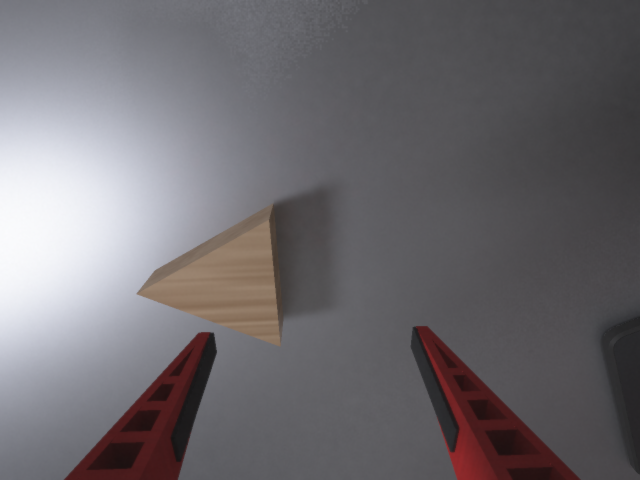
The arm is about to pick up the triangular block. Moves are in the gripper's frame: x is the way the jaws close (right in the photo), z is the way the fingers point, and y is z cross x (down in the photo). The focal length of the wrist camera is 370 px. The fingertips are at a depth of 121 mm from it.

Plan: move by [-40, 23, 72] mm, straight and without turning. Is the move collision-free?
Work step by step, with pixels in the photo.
Path of the gripper's tip: [314, 339] to [237, 287]
Height above the table: 76 mm to 4 mm
After 63 mm, a finger hits the triangular block at [182, 305].
Answer: No.
